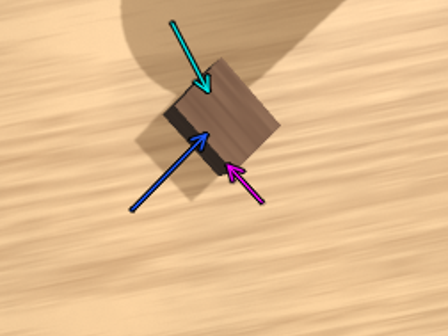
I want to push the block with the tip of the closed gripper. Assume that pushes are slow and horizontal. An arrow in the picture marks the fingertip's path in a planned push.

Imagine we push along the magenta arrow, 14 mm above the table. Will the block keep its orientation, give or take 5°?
No.
